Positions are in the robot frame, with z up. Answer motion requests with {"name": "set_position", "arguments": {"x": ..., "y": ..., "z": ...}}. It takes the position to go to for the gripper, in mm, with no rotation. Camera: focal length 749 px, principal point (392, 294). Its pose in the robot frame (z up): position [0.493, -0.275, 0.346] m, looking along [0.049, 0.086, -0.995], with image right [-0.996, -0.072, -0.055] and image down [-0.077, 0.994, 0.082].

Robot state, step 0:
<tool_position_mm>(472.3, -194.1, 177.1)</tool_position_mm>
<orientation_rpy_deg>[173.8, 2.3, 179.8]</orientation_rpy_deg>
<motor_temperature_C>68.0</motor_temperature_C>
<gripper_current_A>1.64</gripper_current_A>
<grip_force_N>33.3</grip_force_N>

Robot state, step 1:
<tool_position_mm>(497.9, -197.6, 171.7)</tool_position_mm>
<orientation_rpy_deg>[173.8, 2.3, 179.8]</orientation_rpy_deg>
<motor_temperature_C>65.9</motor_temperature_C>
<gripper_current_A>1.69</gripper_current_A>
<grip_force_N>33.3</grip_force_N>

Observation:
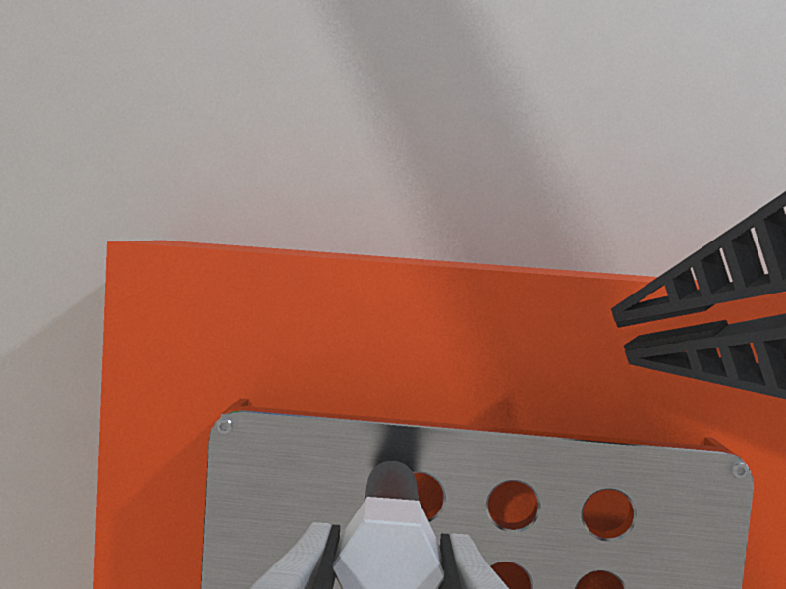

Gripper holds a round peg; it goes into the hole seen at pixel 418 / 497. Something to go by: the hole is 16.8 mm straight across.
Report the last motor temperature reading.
65.9 C

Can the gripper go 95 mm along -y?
{"name": "set_position", "arguments": {"x": 497.9, "y": -292.6, "z": 171.7}}

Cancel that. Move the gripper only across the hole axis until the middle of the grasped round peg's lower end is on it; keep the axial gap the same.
{"name": "set_position", "arguments": {"x": 488.7, "y": -191.6, "z": 171.7}}
